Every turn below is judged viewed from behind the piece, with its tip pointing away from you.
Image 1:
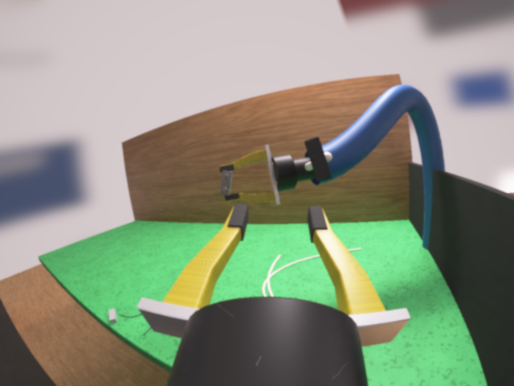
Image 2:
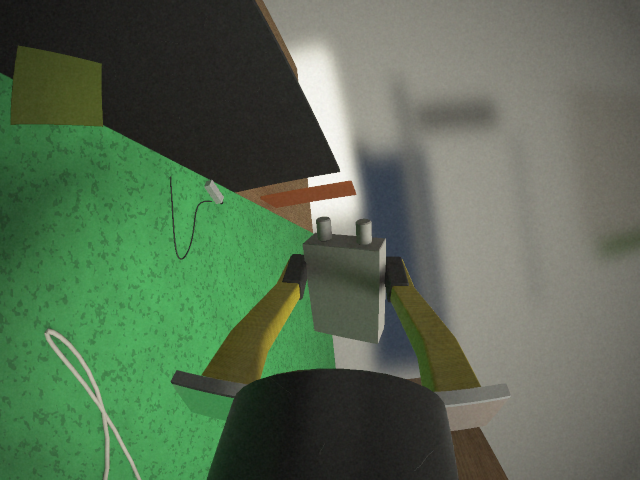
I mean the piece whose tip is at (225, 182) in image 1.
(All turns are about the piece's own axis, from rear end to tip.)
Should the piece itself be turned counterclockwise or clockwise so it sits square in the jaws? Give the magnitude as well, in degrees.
18.8° clockwise
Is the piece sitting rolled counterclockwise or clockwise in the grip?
Counterclockwise
